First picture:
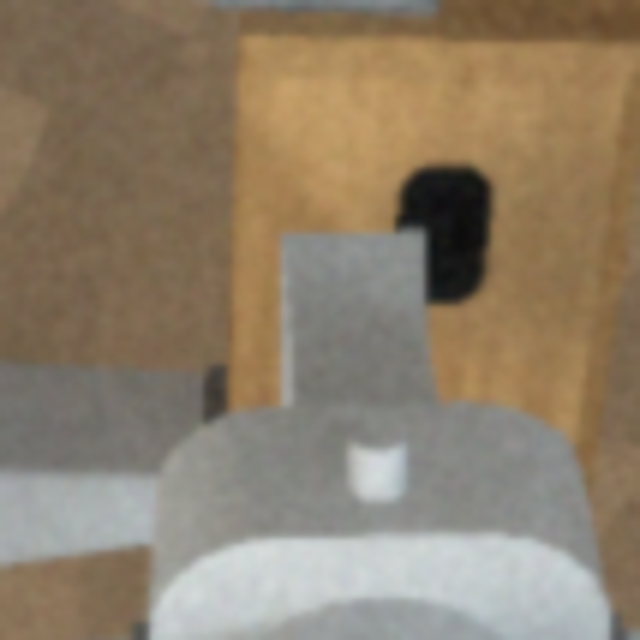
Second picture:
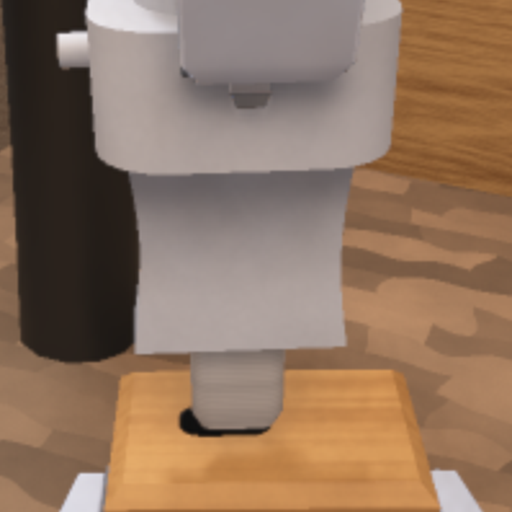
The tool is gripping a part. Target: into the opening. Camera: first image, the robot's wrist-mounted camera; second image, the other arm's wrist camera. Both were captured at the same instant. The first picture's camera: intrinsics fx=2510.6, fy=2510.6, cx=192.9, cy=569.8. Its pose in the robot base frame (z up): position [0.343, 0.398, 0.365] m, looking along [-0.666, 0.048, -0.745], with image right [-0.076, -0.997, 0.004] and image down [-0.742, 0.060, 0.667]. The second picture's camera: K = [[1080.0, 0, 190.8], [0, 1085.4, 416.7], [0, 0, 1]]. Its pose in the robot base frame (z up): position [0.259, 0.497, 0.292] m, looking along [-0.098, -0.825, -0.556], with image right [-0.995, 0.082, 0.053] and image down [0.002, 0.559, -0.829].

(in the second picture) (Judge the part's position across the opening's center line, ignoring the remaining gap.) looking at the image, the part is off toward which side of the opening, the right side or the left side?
the right side
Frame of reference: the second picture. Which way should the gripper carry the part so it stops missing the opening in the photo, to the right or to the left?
It should carry it to the left.
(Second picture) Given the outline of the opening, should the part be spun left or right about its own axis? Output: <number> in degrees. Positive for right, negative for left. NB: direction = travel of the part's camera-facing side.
-2.8
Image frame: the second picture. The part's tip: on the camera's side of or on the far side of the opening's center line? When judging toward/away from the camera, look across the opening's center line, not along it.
camera's side
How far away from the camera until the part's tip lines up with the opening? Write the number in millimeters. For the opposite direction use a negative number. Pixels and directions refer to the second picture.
7.0
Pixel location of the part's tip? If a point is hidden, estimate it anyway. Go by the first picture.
(344, 289)
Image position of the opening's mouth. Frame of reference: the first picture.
(442, 236)
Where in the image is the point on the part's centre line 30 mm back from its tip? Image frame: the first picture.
(364, 552)
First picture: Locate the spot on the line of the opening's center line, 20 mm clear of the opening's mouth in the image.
(464, 393)
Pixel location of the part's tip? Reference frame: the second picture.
(237, 416)
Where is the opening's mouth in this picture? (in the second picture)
(225, 420)
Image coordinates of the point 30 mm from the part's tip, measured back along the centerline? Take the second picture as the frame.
(238, 167)
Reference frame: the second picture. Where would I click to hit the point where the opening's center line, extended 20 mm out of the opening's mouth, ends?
(224, 274)
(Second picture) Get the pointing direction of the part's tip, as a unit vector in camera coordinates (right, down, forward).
[0.02, 0.82, 0.57]
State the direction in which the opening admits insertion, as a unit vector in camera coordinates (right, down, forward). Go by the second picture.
[0.02, 0.82, 0.57]
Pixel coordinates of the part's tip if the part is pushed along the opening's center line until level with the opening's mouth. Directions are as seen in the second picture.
(237, 454)
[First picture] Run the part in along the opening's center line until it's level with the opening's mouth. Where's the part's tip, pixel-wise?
(341, 250)
